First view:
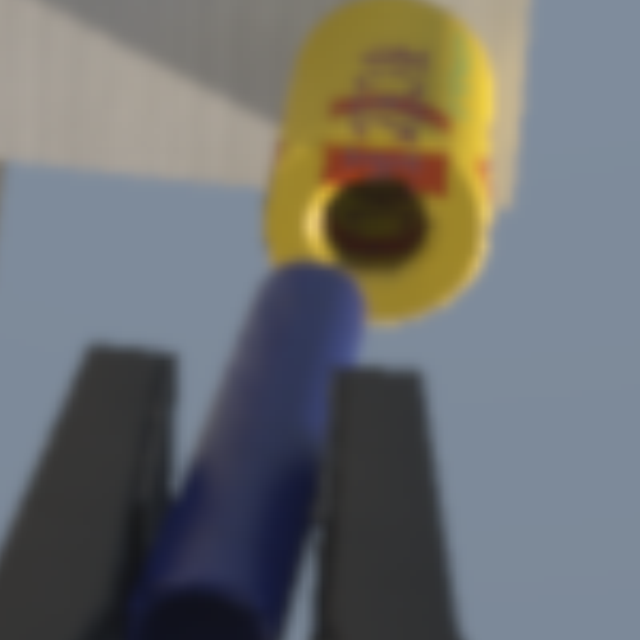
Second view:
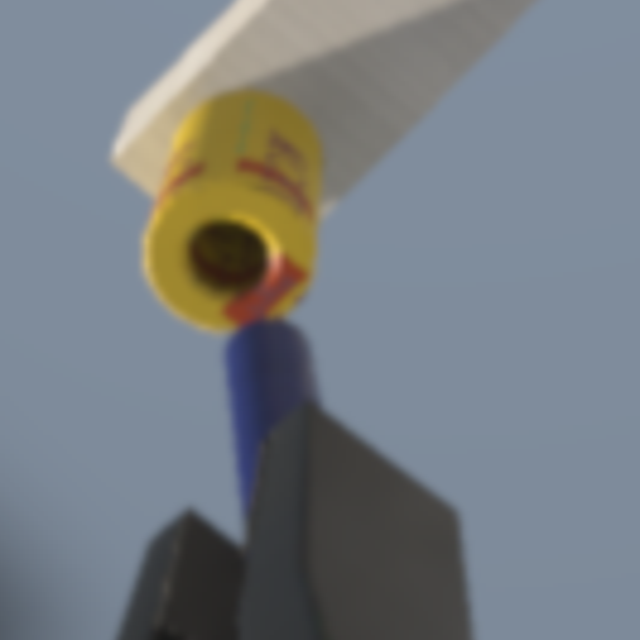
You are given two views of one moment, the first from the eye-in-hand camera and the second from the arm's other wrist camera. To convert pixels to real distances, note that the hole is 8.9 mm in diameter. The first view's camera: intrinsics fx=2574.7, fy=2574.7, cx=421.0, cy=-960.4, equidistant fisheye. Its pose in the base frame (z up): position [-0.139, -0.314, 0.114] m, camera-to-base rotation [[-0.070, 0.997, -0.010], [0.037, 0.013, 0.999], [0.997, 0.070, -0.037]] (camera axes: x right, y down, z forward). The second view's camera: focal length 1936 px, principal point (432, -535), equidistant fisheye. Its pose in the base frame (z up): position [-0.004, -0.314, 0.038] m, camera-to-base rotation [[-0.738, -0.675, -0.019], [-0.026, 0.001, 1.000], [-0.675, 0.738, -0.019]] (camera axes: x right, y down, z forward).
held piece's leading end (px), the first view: (309, 312)
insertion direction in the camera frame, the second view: [-0.03, 0.00, 1.00]
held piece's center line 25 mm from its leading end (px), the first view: (267, 443)
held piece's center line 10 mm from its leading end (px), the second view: (276, 409)
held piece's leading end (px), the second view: (267, 354)
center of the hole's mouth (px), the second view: (229, 259)
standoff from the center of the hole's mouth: 22.7 mm
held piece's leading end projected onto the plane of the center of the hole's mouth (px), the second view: (279, 259)
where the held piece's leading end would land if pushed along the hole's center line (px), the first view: (331, 182)
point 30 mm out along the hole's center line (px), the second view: (204, 388)
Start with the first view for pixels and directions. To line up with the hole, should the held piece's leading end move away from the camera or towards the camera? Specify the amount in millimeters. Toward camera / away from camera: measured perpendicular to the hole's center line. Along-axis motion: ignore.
3.6 mm away
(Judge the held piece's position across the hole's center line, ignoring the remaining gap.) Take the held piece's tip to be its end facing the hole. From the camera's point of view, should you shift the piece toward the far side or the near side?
The far side
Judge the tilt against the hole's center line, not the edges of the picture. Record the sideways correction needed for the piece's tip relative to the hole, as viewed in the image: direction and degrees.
Left, 2.5°
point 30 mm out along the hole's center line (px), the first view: (349, 412)
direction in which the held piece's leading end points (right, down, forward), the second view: [-0.15, -0.07, 0.99]
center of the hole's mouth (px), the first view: (373, 228)
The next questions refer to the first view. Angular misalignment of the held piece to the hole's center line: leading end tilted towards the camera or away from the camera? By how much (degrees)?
7.7 deg away
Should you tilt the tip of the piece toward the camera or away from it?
toward
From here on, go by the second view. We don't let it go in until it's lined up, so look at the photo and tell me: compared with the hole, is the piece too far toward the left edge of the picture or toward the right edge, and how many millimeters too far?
Toward the right edge, 5.1 mm
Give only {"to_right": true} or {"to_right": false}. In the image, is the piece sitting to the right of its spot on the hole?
{"to_right": true}
